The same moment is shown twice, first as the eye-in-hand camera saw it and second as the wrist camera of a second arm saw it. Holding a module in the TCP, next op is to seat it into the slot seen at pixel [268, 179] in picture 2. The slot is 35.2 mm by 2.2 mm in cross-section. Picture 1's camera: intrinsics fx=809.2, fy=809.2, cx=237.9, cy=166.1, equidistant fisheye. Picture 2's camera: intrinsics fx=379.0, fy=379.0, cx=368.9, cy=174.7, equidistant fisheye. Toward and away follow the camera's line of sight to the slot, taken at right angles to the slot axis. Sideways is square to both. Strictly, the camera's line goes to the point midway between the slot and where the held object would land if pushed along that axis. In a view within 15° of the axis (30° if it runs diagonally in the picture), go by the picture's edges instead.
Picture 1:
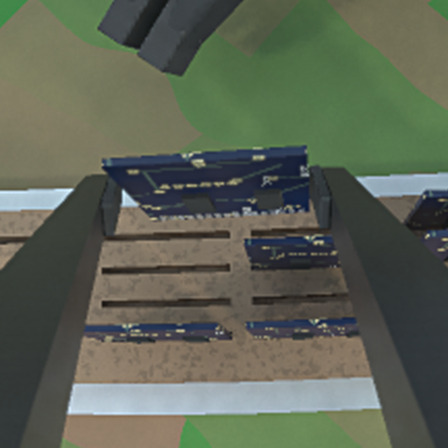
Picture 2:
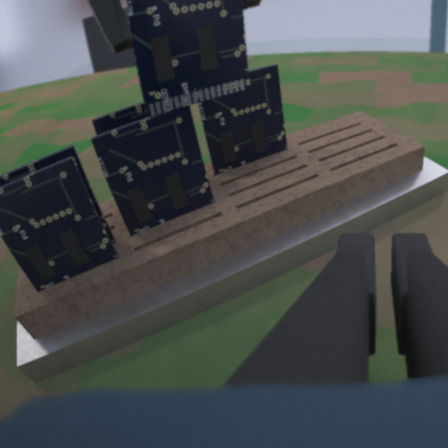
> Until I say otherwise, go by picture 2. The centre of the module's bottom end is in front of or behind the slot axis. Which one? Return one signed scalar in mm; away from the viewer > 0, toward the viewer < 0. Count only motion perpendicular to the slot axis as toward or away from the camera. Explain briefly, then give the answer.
Leading end at (199, 101), slot at (268, 179)
Gap along the axis ≈ 41.1 mm
Pushed straight in, it lands at (225, 206)
Its miss has a component of 16.6 px toward the viewer
Scale that way ≈ 1.47 px/mm
Offset = 16.6 / 1.47 = 11.3 mm
Answer: -11.3
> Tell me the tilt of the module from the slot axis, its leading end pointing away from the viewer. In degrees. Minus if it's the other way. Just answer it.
0
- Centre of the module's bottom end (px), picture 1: (231, 213)
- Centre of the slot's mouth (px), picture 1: (165, 269)
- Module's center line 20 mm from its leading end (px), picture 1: (220, 192)
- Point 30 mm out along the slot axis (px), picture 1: (145, 251)
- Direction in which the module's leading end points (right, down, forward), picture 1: [0.10, 0.27, 0.96]
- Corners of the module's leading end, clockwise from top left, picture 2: (146, 116), (248, 88), (250, 89), (147, 118)
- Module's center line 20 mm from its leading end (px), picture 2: (190, 39)
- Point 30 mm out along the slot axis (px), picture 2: (257, 109)
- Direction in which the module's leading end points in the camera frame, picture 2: [-0.02, 0.84, 0.54]
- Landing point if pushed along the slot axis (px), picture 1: (242, 244)
